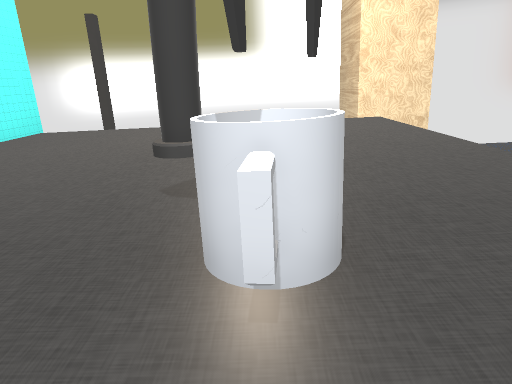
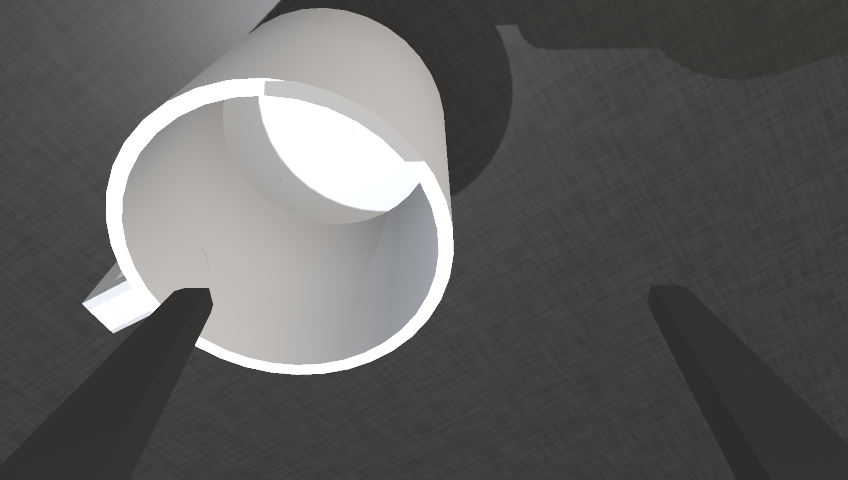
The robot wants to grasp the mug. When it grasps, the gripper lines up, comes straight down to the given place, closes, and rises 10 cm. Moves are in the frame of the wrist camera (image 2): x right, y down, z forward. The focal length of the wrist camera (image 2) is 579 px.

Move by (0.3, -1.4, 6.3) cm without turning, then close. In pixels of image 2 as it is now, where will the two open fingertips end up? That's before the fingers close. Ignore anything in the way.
(301, 224) and (572, 222)

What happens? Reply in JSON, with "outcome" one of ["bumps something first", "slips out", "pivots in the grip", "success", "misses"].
{"outcome": "success"}

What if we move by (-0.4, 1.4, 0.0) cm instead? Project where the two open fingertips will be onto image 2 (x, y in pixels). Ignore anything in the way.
(188, 374) and (626, 371)

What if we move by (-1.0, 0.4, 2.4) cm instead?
(205, 304) and (560, 302)

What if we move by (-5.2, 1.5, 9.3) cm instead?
(157, 312) and (385, 311)

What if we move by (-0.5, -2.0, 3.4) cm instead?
(245, 196) and (572, 193)

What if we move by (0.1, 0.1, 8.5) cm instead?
(312, 272) and (550, 270)

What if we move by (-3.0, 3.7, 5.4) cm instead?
(173, 413) and (458, 412)

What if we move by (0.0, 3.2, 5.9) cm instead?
(289, 390) and (566, 389)

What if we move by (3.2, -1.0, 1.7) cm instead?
(399, 239) and (776, 236)
